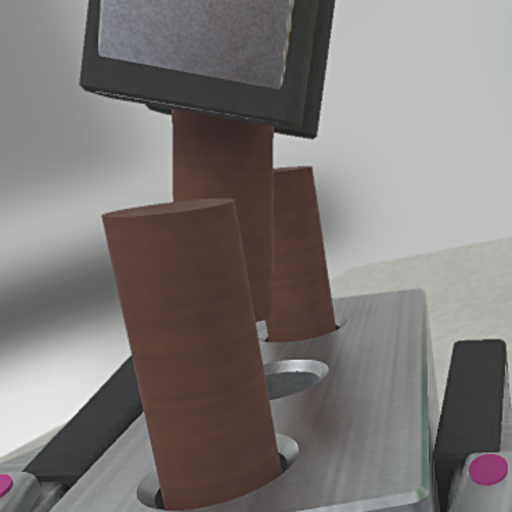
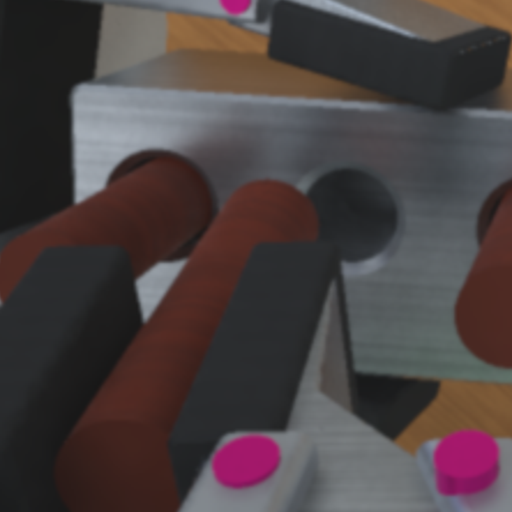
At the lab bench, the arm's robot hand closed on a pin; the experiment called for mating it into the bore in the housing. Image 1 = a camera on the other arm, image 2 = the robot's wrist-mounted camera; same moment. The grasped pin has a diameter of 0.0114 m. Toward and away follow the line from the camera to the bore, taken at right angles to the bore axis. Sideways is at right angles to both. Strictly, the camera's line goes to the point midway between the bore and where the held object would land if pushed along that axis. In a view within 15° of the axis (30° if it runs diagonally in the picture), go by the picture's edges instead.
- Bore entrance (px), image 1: (271, 379)
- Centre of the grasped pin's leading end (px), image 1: (224, 316)
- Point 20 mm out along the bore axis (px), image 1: (247, 241)
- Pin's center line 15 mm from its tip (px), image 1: (224, 199)
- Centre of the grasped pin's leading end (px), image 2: (270, 223)
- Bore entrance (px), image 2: (346, 219)
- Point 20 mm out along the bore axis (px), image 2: (298, 273)
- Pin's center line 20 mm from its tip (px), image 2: (222, 309)
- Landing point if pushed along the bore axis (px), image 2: (300, 195)
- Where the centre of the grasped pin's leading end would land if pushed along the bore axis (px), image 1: (240, 400)
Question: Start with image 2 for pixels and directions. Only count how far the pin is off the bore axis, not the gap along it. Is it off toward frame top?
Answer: Yes
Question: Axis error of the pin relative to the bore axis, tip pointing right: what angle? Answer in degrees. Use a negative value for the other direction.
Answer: -5
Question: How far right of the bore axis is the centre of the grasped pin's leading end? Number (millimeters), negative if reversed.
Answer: -6
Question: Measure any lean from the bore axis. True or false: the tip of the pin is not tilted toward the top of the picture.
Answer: False
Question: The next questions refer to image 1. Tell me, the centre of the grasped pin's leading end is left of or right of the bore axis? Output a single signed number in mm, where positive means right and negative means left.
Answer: -4
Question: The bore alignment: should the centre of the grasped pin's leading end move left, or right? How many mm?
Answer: 4 mm right
